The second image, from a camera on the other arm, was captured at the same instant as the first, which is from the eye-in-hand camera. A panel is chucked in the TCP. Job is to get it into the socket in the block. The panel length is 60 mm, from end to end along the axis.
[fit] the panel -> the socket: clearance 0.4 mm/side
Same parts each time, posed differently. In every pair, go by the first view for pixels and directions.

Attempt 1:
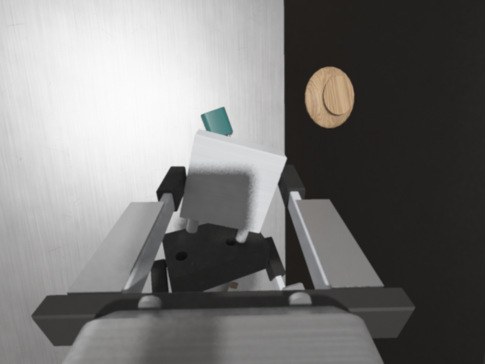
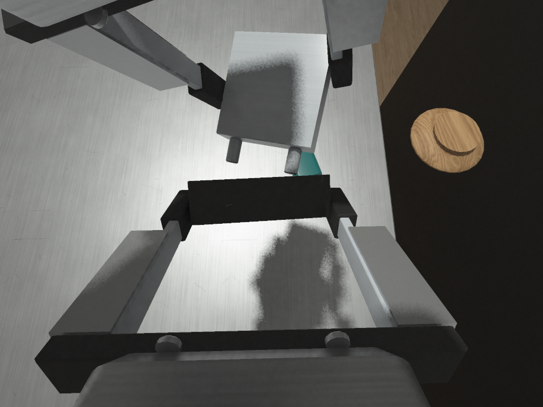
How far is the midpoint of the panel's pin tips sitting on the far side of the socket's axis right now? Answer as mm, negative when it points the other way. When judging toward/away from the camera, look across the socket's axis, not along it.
5.6
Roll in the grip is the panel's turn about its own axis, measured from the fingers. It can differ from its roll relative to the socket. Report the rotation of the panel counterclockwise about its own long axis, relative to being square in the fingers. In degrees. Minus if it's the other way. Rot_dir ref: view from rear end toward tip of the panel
1
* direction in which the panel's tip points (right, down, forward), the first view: [-0.26, 0.88, 0.40]
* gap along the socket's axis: 4.8 mm

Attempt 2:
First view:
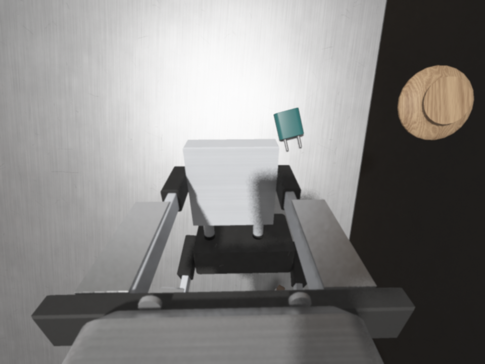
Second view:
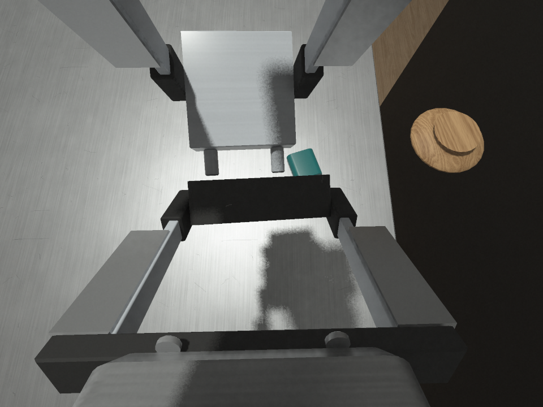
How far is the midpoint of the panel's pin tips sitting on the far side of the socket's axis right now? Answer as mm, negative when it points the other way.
0.0
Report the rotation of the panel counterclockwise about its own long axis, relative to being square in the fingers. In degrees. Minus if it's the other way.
0
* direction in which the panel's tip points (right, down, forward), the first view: [0.00, 0.87, 0.49]
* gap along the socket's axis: 2.1 mm

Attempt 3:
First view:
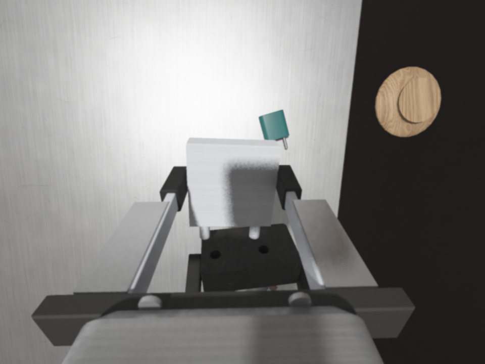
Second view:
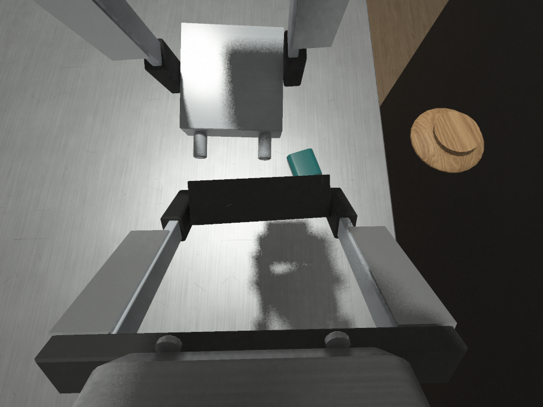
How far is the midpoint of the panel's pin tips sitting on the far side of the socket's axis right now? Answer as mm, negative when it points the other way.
3.7
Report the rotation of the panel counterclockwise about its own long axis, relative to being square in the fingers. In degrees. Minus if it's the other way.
4
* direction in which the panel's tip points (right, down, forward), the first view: [-0.06, 0.90, 0.42]
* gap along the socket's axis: 9.8 mm

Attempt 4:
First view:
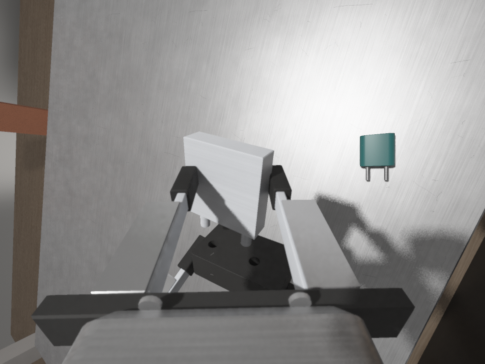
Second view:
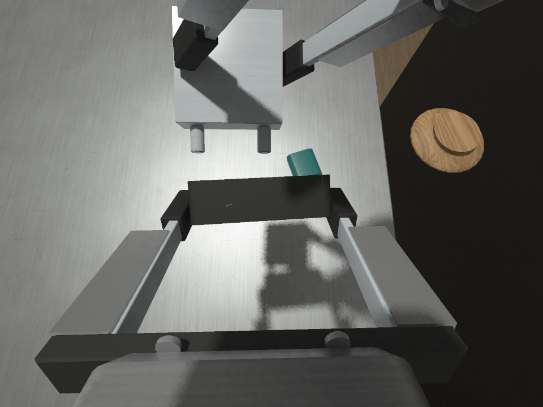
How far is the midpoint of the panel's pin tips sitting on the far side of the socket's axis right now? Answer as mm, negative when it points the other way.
3.9
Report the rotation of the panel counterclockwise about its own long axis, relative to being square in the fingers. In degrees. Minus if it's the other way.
-32
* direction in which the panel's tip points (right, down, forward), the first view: [-0.05, 0.87, 0.49]
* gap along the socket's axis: 12.2 mm

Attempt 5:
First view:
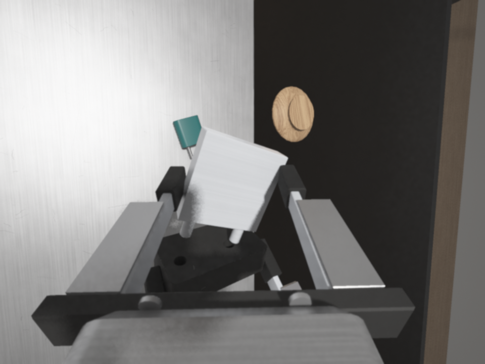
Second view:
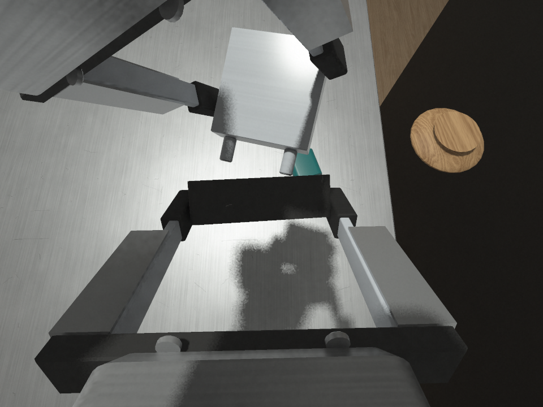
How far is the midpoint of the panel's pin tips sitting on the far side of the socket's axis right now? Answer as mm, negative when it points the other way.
6.1
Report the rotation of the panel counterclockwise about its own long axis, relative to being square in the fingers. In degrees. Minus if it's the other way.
19
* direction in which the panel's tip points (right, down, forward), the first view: [-0.35, 0.90, 0.27]
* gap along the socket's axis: 5.0 mm
